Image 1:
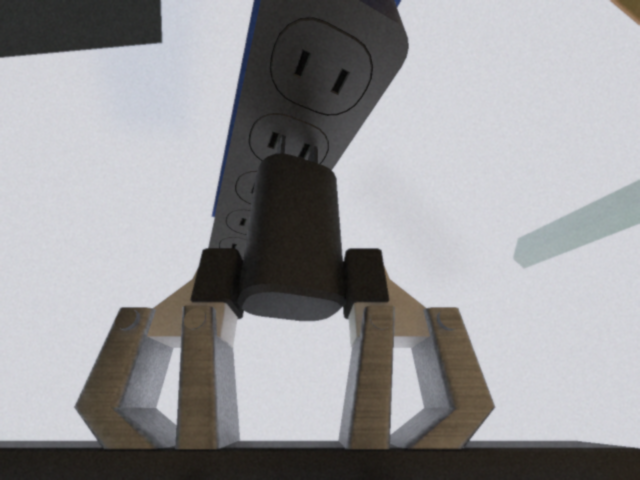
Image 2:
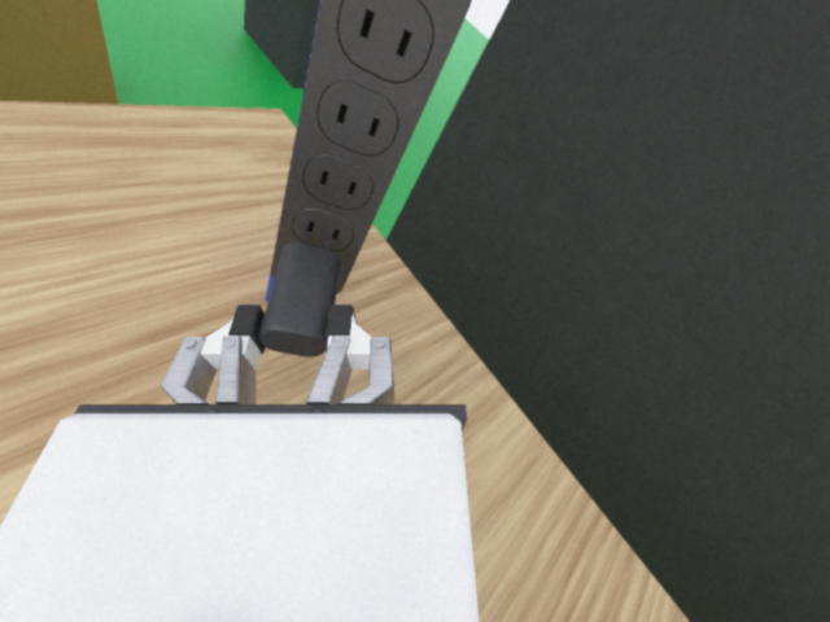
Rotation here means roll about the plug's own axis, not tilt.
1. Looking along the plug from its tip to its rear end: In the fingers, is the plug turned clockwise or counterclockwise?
Counterclockwise
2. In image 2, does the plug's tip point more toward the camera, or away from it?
Away
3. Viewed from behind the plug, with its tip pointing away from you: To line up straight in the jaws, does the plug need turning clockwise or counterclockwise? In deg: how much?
22° counterclockwise
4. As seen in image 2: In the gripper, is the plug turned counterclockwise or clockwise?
Clockwise
